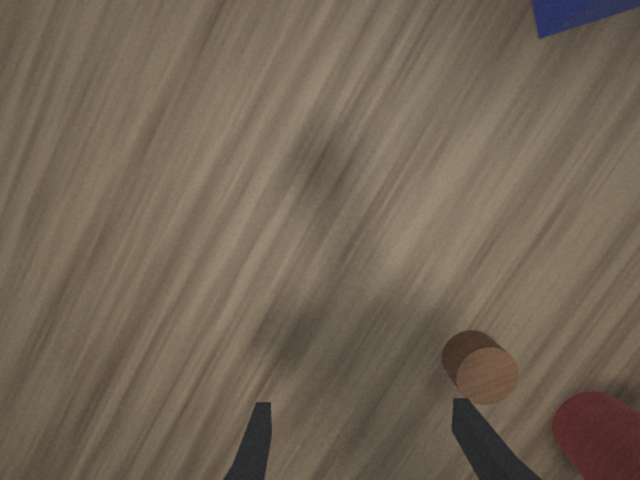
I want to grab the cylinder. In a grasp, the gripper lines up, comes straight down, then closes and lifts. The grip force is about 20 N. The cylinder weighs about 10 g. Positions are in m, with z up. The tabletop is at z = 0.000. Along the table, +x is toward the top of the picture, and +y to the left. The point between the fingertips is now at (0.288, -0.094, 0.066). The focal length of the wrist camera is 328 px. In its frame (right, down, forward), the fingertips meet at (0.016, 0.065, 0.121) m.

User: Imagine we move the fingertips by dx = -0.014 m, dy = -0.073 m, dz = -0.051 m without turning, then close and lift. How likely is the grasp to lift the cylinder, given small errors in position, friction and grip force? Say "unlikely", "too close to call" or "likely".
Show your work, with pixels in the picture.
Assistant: Open fingertips: (421, 372) and (545, 370)
Their height above the table: 0.015 m
Way in: clear.
The fingers overlap it by 0.005 m from their tips.
Width at the pads: 0.031 m
Once gripped, the pads press on it head-on.
Weight: about 10 g
Center of mass: (477, 366), 0.000 m horizontally from the middle of where it's gripped
The pads can hold that.
Answer: likely
